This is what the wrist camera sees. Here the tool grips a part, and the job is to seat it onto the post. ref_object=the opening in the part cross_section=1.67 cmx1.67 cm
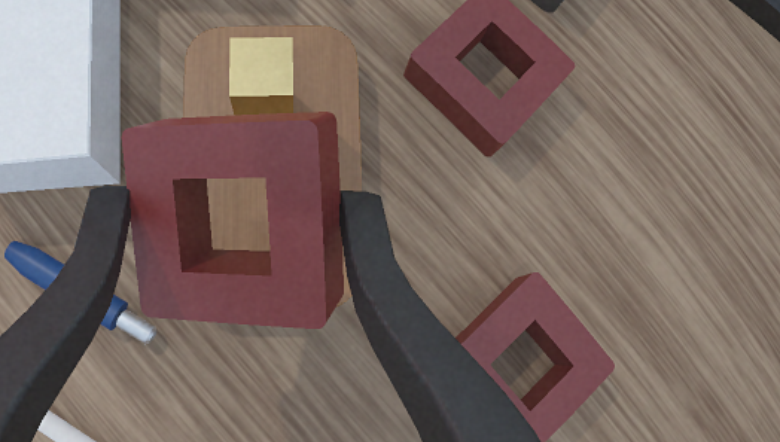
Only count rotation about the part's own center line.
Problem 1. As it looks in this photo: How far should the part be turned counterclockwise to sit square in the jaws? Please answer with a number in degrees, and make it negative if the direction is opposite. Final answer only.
-6

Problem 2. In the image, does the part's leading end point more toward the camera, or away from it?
away
